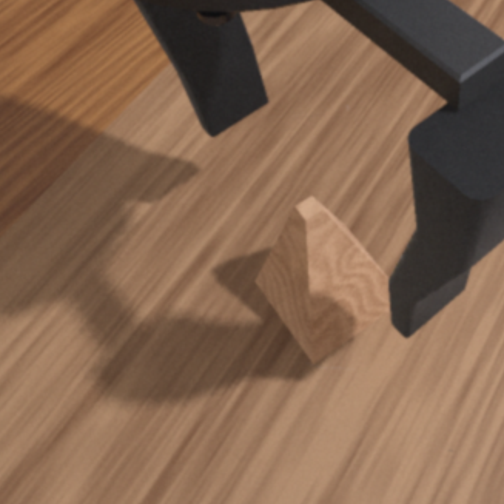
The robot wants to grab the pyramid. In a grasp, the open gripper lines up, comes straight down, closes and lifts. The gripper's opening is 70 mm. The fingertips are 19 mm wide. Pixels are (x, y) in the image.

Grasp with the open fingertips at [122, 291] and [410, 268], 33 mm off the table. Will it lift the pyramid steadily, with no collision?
No.
